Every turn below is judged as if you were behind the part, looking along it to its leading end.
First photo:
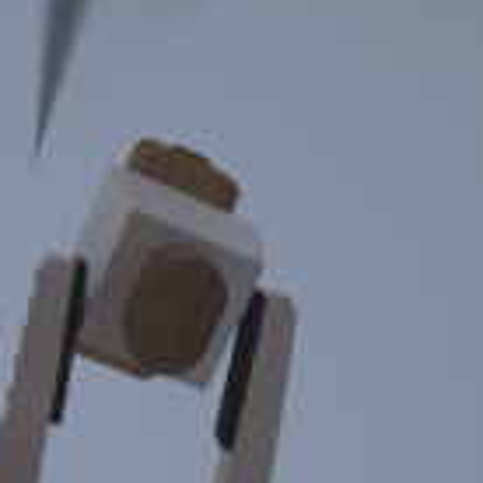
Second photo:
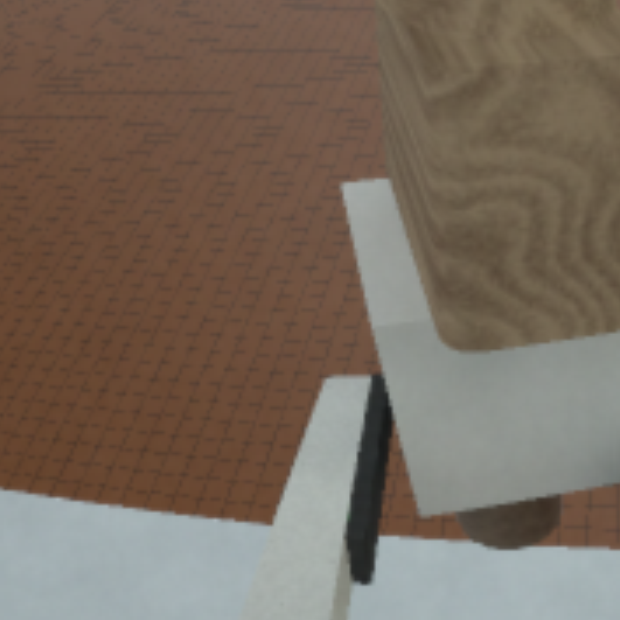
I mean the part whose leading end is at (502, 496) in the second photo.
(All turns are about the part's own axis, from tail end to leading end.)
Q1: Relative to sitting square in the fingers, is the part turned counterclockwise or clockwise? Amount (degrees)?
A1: counterclockwise, 13°

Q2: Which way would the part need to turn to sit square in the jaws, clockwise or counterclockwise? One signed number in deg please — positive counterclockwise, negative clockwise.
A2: -13
